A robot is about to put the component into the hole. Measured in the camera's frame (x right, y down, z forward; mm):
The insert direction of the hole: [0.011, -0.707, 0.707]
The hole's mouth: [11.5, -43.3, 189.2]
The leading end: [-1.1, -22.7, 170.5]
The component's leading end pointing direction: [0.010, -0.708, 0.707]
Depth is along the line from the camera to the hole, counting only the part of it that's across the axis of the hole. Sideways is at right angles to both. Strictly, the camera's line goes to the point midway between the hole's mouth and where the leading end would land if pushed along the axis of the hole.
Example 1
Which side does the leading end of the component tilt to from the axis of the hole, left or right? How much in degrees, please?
left, 0.1°
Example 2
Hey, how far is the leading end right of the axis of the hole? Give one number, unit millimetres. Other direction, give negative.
-12
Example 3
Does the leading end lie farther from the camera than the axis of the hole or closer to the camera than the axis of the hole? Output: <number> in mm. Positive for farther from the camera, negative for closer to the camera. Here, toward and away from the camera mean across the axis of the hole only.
1
